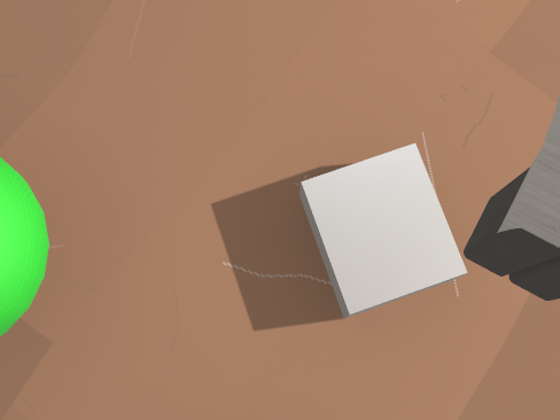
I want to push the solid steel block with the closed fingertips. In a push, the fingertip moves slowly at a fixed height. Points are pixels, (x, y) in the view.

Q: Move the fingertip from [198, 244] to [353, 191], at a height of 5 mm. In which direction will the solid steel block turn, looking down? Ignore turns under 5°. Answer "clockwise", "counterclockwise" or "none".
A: clockwise

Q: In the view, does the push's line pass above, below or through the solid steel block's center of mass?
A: Above it

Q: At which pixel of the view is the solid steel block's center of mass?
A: [379, 232]

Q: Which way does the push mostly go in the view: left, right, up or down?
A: right
